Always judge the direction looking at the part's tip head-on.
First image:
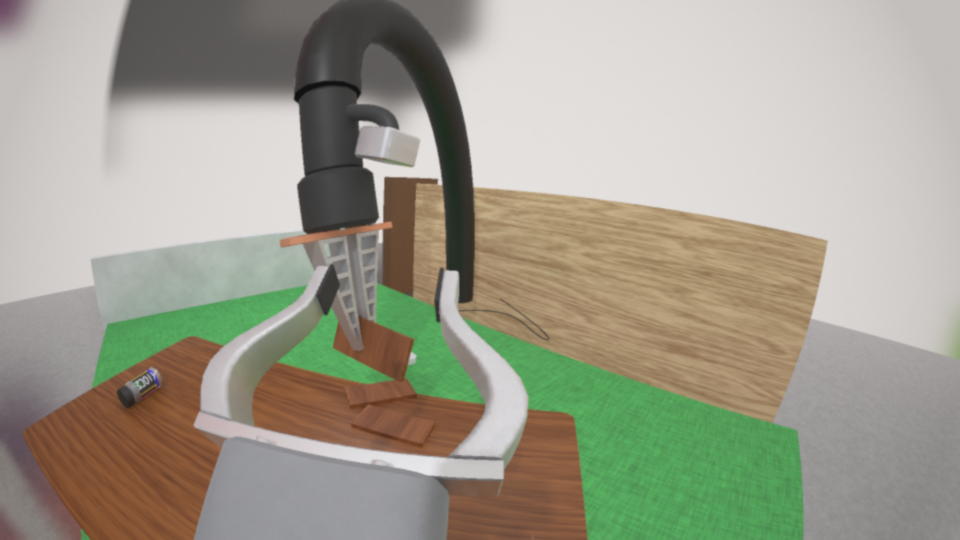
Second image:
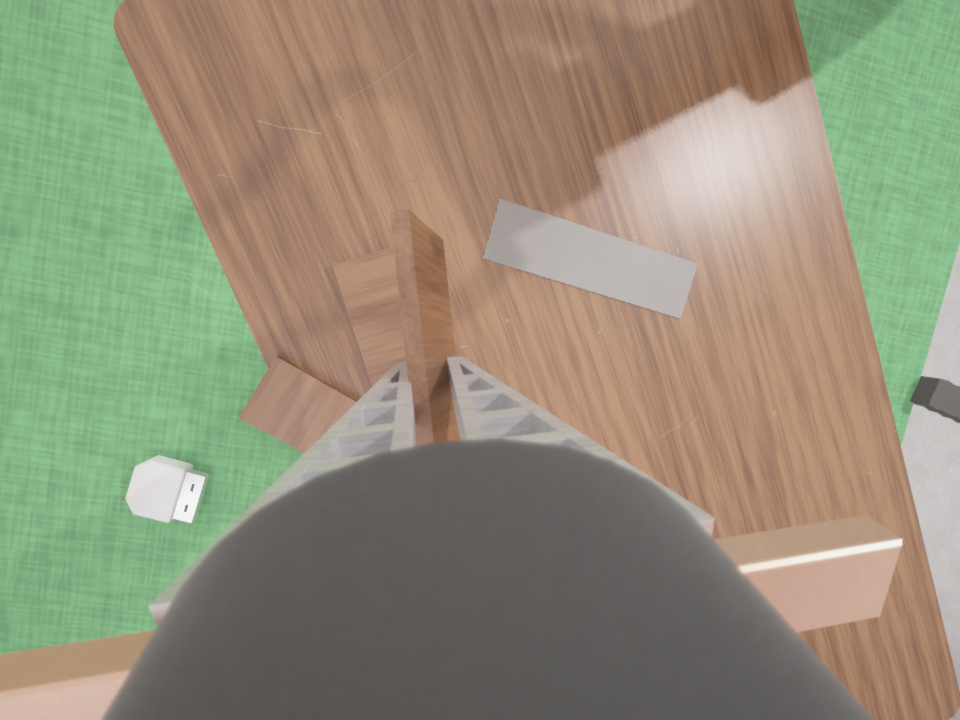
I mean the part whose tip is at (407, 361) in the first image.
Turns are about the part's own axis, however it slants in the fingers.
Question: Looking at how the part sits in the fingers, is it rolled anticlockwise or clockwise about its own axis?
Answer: Clockwise
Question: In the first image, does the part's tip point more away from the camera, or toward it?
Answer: Toward
